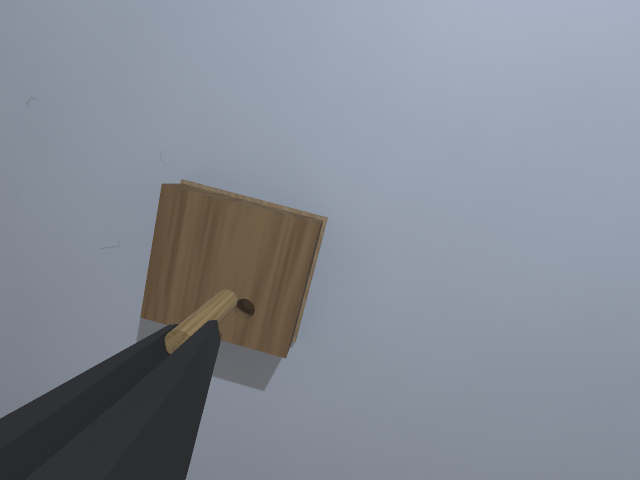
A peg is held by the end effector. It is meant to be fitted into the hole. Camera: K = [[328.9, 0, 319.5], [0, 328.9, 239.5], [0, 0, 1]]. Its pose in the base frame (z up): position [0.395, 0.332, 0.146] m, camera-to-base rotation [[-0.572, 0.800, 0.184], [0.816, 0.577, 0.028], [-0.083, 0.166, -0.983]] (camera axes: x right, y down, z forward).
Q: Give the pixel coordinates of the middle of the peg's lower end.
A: [226, 300]
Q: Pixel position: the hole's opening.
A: [244, 308]
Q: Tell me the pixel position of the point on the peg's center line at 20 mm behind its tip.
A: [200, 323]
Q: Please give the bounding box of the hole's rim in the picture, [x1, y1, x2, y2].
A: [233, 298, 254, 319]
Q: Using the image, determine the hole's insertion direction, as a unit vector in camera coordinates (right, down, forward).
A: [0.08, -0.17, 0.98]
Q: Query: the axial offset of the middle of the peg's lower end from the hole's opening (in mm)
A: 15.1
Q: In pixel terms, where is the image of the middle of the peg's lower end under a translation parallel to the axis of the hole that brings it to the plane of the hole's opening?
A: [239, 287]
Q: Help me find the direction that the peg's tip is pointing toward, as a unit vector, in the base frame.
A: [-0.03, 0.01, -1.00]
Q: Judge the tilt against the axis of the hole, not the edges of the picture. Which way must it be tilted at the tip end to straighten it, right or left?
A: left
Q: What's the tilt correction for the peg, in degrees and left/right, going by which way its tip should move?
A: 1.6° left
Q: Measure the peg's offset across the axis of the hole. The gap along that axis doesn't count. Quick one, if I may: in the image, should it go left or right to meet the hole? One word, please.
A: right
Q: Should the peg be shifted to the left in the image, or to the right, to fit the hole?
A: It should be shifted to the right.
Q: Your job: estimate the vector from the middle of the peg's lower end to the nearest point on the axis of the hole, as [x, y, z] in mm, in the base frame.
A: [6.7, 6.5, 0.0]
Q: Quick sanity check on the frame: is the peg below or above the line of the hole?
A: Above
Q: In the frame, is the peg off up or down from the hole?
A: up
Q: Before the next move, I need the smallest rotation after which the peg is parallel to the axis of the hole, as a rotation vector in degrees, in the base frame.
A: [-1, -2, 0]
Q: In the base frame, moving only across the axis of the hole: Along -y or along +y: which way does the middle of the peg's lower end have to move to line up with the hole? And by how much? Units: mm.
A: 6.5 mm +y
